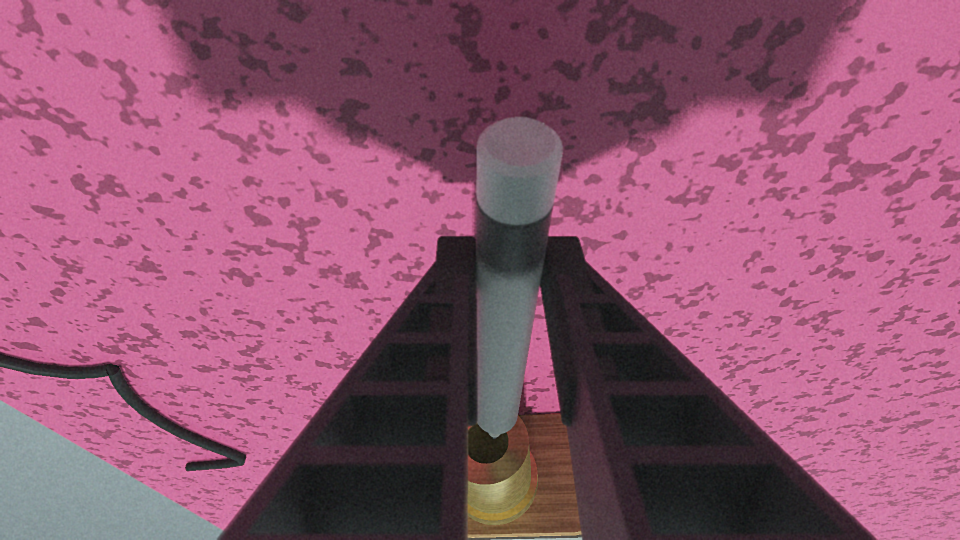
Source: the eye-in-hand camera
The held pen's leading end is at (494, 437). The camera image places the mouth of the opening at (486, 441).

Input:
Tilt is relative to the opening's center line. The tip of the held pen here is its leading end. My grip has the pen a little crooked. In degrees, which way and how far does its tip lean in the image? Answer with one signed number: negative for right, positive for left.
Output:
5°

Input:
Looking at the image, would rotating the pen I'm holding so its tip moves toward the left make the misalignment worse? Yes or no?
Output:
Yes

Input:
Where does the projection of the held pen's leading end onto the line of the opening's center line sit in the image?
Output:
(485, 439)

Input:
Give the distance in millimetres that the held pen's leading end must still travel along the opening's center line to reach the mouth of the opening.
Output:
1.3 mm

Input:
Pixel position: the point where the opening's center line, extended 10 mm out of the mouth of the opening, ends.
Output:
(483, 427)

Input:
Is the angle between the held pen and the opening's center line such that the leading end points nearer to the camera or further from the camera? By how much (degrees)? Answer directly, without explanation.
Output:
4° further

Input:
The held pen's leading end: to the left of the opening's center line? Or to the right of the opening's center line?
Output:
Right

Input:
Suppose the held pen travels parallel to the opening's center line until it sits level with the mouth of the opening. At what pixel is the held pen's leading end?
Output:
(494, 439)

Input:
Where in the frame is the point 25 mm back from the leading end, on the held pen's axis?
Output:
(497, 402)

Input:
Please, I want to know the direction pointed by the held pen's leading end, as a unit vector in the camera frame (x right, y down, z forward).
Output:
[0.00, 0.57, 0.82]

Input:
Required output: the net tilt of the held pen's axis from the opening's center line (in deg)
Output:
7
